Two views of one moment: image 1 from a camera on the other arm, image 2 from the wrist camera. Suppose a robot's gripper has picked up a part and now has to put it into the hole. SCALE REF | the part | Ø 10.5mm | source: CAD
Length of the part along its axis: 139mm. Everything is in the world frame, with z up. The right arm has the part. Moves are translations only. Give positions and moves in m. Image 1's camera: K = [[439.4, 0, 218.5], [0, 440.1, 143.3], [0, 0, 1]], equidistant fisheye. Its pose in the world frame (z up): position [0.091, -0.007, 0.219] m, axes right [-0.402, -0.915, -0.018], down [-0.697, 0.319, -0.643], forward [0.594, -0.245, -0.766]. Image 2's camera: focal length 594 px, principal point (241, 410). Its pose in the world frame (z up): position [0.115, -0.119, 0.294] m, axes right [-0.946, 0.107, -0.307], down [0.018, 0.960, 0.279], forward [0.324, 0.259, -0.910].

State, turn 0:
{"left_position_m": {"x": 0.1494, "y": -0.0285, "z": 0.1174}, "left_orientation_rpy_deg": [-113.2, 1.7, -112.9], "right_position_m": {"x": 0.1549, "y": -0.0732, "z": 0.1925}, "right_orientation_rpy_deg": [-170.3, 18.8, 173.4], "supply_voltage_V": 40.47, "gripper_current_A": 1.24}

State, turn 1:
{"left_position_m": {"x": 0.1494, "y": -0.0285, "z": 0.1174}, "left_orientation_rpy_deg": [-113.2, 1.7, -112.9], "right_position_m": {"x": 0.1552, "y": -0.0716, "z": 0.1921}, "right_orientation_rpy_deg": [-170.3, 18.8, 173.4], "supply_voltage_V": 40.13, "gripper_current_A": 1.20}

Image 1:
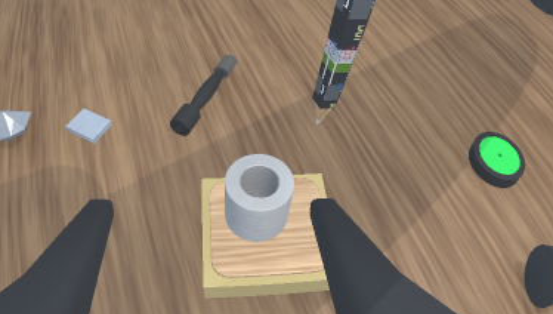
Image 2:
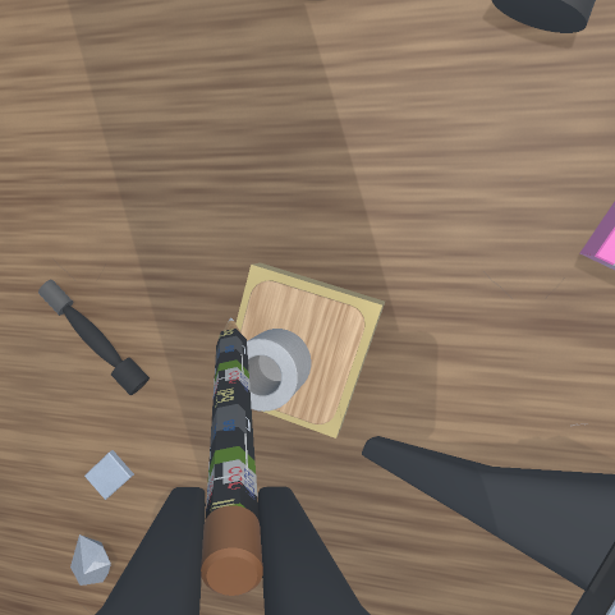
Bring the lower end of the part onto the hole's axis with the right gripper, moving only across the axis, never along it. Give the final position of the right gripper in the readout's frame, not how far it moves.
{"x": 0.1535, "y": -0.0440, "z": 0.1921}
